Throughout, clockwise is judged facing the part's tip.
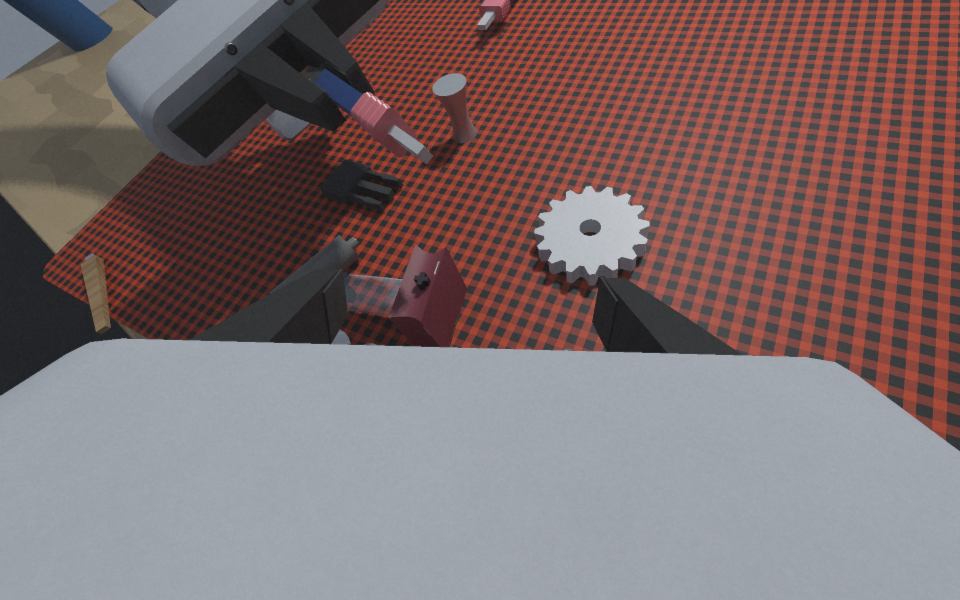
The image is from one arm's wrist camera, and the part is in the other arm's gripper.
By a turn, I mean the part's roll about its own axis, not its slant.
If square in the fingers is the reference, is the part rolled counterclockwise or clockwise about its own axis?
Counterclockwise

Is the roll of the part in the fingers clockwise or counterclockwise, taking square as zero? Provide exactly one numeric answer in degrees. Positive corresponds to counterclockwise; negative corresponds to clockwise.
10
